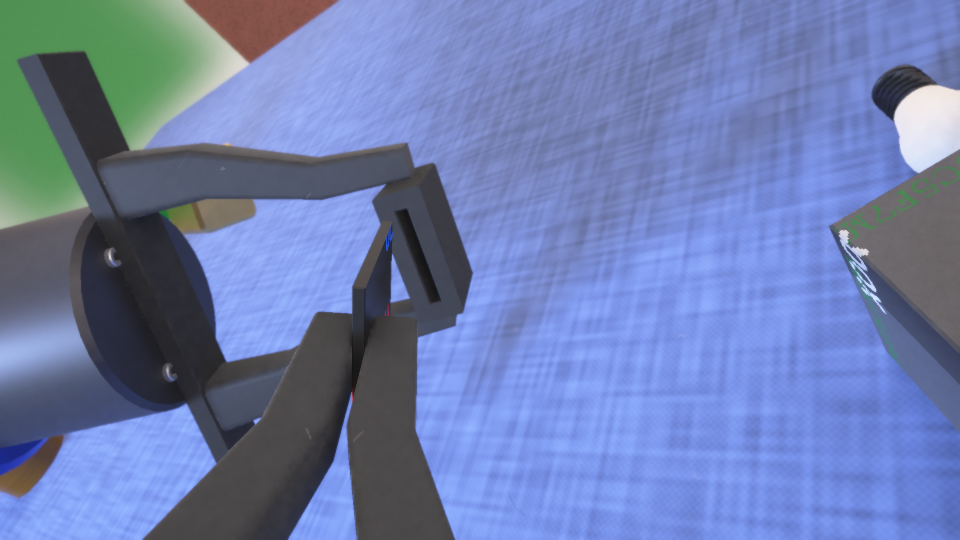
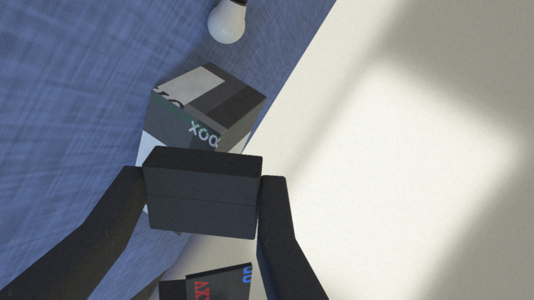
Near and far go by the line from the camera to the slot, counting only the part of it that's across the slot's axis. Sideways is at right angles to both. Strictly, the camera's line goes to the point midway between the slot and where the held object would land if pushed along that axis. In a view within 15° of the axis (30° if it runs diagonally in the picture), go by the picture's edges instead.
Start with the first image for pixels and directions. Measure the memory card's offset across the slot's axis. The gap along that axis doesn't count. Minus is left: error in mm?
-4.6 mm
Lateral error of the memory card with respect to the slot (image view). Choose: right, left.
Left
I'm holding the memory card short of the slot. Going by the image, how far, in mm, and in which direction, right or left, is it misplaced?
4.6 mm, left
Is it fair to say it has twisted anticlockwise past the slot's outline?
No
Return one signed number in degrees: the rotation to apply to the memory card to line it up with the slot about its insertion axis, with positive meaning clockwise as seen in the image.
-22
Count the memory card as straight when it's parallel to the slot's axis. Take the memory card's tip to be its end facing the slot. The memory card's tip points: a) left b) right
a
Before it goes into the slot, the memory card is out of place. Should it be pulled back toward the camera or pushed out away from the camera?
Pushed out
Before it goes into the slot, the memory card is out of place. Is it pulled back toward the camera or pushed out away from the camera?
Pulled back
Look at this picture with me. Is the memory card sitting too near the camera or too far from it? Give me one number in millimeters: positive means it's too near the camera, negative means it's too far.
+2.4 mm
